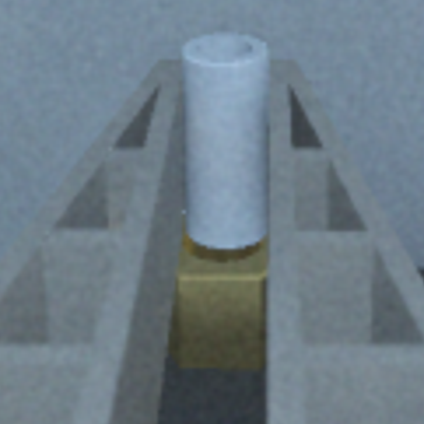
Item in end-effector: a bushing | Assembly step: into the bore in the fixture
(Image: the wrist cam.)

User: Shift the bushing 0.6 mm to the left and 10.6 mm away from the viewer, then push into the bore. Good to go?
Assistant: Yes. It's already straight, so go ahead.

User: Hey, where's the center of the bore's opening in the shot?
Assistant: (222, 240)

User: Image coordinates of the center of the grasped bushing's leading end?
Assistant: (227, 226)

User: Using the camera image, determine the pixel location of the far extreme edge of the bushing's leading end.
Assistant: (227, 206)

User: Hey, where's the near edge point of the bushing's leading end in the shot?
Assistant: (227, 248)

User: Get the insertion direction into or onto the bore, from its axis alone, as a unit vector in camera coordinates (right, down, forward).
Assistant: [0.00, 0.96, 0.28]

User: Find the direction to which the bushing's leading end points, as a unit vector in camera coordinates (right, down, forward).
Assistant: [0.00, 0.96, 0.29]

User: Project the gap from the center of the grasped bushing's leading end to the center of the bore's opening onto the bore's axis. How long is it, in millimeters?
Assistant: 7.8 mm

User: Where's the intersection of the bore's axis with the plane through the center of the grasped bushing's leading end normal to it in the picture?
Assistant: (222, 182)

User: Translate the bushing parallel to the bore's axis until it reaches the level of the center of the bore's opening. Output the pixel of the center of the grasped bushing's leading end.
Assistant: (228, 289)

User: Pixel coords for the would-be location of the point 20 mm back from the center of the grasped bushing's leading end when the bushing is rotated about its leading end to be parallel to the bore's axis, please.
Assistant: (226, 55)
